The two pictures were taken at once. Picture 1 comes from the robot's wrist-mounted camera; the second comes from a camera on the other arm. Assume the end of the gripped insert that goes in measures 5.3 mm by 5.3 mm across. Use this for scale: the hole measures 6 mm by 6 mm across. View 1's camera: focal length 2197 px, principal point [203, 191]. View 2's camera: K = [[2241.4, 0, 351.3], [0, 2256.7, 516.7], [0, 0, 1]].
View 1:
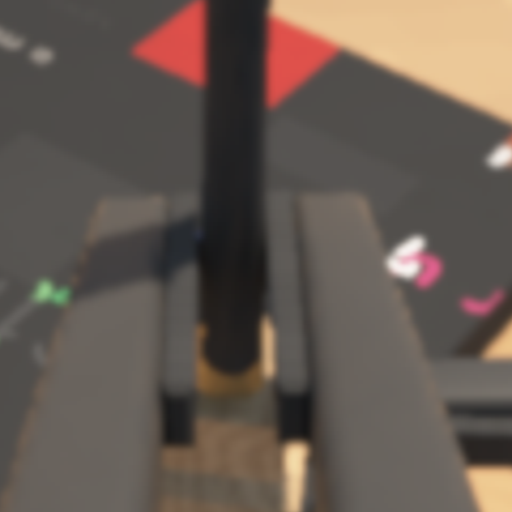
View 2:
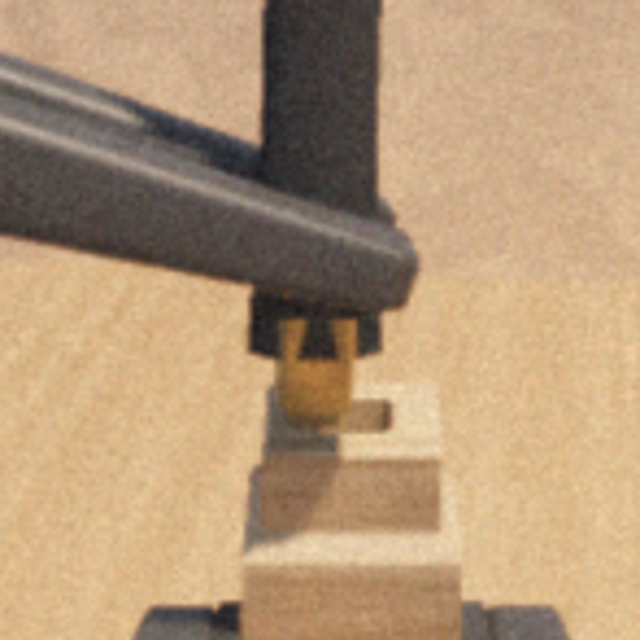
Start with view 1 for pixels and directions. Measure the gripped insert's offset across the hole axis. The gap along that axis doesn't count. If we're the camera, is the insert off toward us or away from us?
toward us
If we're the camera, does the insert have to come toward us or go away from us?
away from us
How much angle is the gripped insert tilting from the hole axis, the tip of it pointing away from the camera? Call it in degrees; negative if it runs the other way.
-2
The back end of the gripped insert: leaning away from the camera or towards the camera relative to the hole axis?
away
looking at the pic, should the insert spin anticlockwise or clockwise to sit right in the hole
clockwise
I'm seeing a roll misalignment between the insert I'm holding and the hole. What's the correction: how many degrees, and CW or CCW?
7° CW
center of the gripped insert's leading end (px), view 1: [229, 385]
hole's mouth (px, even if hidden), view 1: [217, 361]
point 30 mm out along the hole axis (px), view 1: [252, 52]
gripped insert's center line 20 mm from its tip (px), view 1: [234, 179]
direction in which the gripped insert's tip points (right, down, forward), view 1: [-0.01, 0.80, 0.60]
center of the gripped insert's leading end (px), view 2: [312, 419]
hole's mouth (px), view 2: [351, 415]
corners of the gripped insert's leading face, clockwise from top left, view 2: [286, 411], [333, 410], [338, 427], [291, 427]
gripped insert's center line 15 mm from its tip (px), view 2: [317, 213]
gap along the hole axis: 0.3 mm
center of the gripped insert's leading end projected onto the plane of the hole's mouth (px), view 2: [312, 422]
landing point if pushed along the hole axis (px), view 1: [229, 387]
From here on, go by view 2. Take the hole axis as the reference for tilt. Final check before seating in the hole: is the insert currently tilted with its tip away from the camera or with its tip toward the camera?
It is tilted with its tip 4° toward the camera.
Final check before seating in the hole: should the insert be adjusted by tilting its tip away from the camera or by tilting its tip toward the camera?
It should be adjusted by tilting its tip 4° away from the camera.
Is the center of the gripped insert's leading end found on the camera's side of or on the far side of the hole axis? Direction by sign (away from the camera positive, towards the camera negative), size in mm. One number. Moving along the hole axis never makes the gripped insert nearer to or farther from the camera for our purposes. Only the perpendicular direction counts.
-1.2
